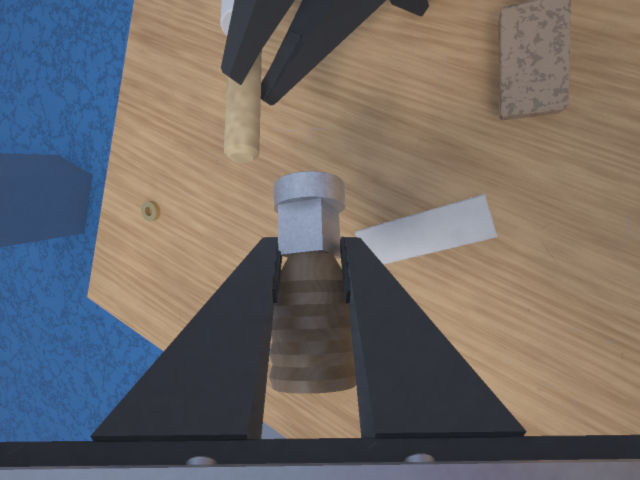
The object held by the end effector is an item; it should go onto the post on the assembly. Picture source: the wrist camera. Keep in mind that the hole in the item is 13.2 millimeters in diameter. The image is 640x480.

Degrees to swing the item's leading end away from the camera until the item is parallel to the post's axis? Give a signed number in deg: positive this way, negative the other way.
0
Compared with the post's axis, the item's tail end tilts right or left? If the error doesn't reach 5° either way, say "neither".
neither
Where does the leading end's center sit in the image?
x=309, y=185
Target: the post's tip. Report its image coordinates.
x=241, y=157
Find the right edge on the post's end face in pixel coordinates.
x=253, y=158
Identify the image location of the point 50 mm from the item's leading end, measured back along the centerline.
x=313, y=335
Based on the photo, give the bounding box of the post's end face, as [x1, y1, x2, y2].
[229, 152, 253, 162]
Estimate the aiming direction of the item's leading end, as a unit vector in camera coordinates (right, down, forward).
[-0.03, -0.97, 0.22]
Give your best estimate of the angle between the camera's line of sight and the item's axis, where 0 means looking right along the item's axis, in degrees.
69°
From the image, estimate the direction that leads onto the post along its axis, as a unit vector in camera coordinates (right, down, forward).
[-0.02, -0.97, 0.22]
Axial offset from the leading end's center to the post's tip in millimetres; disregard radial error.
10.3 mm
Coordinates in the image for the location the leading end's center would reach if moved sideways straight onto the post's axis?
x=240, y=185
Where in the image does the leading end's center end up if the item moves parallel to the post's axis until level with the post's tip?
x=308, y=157
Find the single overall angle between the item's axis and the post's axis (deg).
1°
